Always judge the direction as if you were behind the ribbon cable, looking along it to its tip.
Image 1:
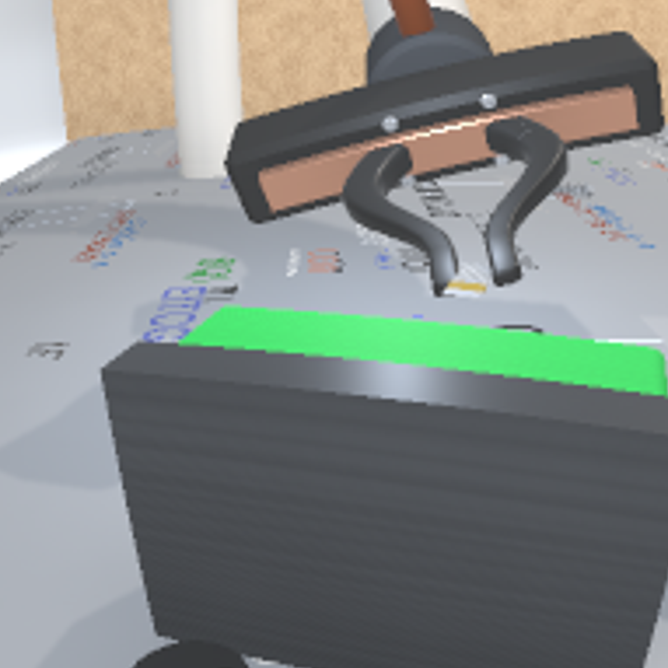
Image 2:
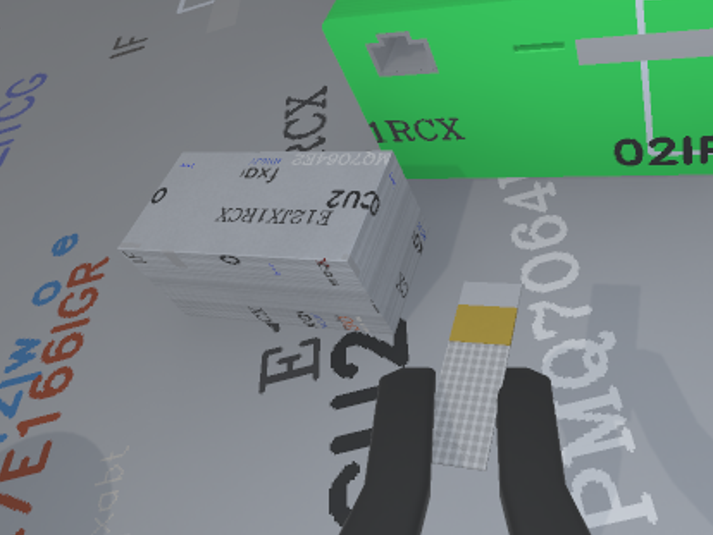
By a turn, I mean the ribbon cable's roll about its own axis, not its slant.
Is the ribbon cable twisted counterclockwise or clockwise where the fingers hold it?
Counterclockwise
